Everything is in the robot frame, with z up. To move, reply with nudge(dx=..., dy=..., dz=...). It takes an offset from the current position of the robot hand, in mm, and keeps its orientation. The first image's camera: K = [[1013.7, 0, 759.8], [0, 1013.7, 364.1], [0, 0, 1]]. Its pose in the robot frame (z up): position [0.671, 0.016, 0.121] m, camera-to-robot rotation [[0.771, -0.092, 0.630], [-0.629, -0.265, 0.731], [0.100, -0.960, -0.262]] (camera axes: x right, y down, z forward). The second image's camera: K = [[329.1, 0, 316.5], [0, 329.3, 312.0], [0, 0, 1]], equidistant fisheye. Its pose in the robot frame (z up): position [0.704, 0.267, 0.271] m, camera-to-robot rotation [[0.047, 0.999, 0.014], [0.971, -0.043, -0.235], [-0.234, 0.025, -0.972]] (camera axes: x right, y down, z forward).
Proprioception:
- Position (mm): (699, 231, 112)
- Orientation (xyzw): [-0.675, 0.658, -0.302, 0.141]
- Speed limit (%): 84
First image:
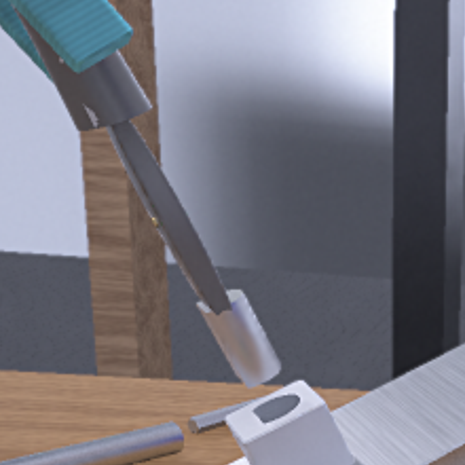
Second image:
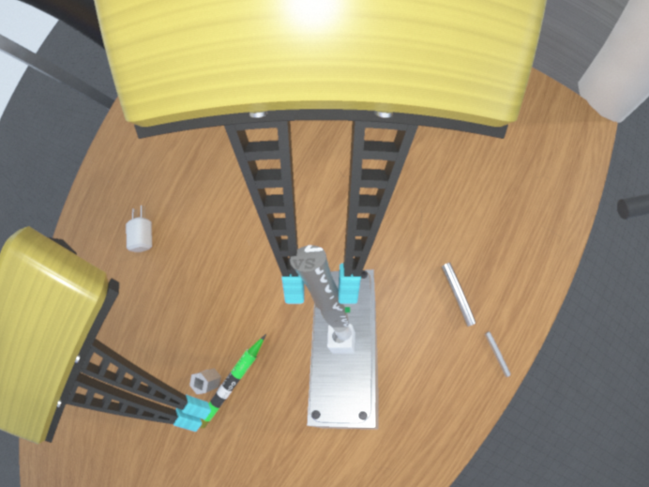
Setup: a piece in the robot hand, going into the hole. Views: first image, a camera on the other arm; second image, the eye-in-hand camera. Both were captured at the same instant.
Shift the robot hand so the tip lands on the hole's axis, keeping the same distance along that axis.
nudge(dx=-1, dy=-4, dz=0)
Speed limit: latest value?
84%
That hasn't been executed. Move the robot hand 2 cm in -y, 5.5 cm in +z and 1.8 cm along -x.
nudge(dx=-18, dy=-20, dz=55)
